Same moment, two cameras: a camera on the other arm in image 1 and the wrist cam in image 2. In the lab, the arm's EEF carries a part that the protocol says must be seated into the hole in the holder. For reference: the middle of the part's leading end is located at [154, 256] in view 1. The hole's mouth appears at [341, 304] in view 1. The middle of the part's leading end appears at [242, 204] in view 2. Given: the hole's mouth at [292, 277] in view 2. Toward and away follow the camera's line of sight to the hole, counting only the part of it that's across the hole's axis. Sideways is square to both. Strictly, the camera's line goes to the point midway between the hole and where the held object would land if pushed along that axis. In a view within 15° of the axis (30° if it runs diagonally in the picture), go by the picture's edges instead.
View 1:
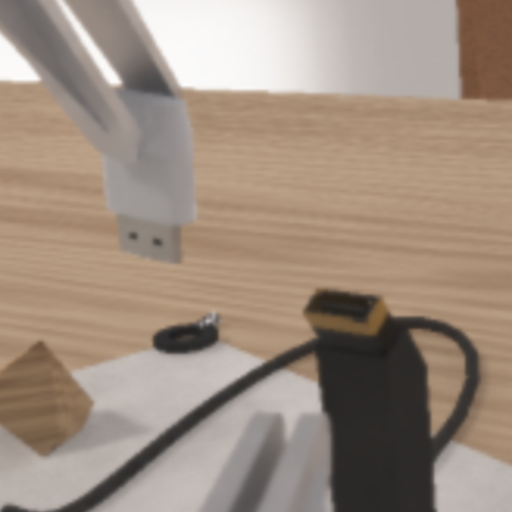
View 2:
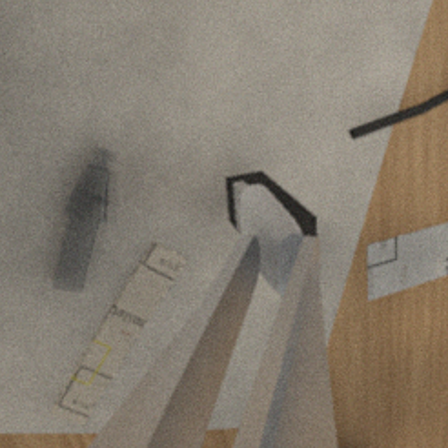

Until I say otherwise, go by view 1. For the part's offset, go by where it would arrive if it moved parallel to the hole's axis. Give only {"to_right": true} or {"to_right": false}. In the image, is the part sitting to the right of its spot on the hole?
{"to_right": false}
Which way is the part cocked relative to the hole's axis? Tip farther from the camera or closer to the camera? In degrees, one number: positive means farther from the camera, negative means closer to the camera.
-15
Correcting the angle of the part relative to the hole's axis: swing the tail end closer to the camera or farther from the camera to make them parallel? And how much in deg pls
15 deg closer
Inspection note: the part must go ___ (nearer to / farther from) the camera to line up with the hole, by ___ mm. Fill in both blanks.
Nearer to, 21.4 mm
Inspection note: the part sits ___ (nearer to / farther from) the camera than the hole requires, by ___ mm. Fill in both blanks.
Farther from, 21.4 mm
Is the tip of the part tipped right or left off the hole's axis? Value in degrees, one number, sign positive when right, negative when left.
-30
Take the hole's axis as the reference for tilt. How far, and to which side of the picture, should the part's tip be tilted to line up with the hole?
30° to the right
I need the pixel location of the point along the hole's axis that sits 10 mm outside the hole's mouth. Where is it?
[322, 272]
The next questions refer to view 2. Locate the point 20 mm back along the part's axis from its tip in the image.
[271, 240]
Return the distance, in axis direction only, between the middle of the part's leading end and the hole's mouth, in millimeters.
19.9
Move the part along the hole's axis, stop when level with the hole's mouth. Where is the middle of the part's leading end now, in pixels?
[258, 177]
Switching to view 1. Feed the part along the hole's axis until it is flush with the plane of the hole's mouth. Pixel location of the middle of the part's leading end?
[200, 316]
